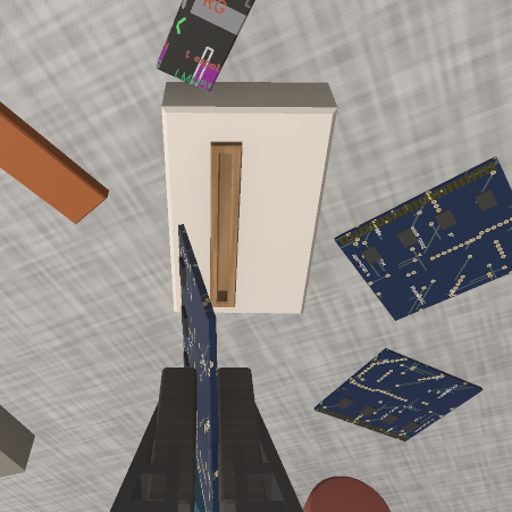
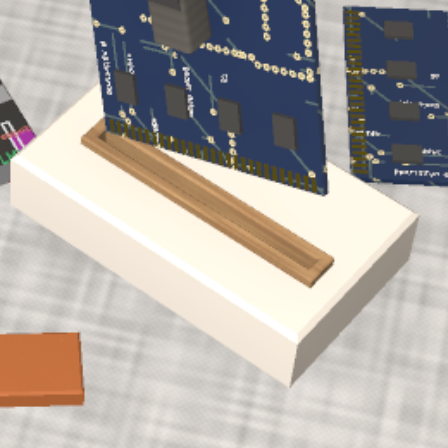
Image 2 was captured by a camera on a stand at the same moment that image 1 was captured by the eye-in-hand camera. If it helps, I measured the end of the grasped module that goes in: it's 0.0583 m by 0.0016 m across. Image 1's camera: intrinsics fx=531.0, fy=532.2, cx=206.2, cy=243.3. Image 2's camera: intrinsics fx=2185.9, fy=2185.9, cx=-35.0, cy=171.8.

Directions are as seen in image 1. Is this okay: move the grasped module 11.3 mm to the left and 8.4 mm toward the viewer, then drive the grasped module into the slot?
Not yet. That move goes the wrong way. Tilt the grasped module's tail end 9° to the left and 20° away from the viewer, pivoting on its leading end. Shift the grasped module 11.3 mm to the right and 8.4 mm toward the viewer. Then push it straight in.
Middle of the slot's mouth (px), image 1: [224, 237]
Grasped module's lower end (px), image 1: [185, 319]
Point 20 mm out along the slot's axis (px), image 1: [224, 280]
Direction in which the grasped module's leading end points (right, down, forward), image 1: [-0.15, -0.35, 0.93]
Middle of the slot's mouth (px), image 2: [204, 195]
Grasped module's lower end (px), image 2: [213, 161]
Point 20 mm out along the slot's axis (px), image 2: [211, 137]
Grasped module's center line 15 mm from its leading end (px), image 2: [207, 100]
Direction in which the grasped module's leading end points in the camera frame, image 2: [0.14, 0.86, 0.49]
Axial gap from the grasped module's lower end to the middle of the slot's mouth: 28.1 mm
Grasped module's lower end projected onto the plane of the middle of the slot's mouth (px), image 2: [203, 243]
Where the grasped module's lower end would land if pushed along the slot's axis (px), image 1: [189, 255]
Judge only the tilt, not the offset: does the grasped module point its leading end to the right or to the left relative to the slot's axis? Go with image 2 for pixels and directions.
Right
